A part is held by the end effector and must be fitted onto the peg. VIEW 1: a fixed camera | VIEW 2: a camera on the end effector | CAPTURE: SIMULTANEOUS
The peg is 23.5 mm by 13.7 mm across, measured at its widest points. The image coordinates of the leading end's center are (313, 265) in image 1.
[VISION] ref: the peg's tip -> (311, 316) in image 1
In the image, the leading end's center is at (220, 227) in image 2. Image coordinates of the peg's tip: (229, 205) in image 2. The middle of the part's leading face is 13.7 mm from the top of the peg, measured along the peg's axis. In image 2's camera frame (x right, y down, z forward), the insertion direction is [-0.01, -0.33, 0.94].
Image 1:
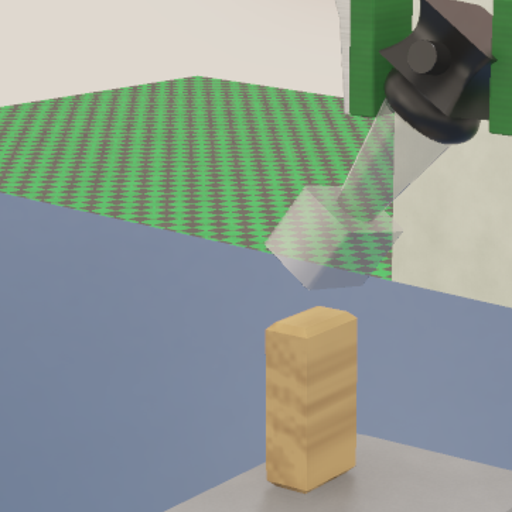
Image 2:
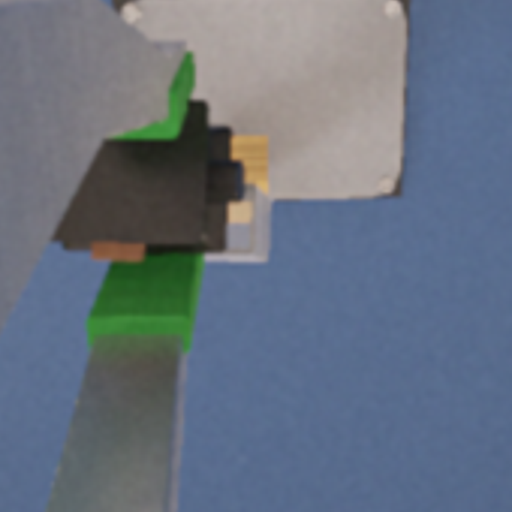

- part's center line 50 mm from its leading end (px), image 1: (420, 120)
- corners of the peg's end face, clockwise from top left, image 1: (275, 322), (318, 305), (347, 311), (305, 328)
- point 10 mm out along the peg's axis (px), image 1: (312, 280)
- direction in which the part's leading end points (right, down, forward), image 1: [-0.56, 0.73, 0.40]
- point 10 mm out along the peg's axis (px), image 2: (228, 219)
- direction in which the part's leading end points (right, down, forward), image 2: [0.18, 0.23, 0.96]
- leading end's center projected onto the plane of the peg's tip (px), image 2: (223, 208)
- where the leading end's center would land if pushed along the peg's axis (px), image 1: (313, 314)
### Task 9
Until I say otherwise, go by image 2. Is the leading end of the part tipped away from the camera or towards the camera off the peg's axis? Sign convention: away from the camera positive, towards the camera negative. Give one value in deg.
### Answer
32
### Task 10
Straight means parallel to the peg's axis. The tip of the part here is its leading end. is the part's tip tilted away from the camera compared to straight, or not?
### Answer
yes
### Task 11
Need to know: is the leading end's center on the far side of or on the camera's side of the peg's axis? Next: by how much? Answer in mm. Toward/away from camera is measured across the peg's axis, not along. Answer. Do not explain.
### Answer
far side, 1.2 mm
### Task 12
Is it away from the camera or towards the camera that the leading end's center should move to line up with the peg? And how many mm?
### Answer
towards, 1.2 mm
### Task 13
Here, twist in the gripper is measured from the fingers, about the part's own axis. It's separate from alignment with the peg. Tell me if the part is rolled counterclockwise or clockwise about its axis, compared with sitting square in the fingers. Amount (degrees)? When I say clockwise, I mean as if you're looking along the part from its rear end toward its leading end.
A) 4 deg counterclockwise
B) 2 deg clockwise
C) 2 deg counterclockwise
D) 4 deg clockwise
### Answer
A
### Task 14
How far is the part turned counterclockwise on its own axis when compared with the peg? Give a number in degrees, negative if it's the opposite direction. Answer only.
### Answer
0
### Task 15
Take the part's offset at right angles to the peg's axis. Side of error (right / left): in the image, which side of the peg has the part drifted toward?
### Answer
Left
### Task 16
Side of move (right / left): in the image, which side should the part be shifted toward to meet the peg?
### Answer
Right
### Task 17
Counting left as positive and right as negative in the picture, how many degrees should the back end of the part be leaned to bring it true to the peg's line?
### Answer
-15°
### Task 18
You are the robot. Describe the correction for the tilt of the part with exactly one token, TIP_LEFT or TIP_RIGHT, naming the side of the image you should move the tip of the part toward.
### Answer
TIP_LEFT
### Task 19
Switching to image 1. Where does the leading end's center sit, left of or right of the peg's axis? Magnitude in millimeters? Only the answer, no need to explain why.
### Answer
right, 0.4 mm
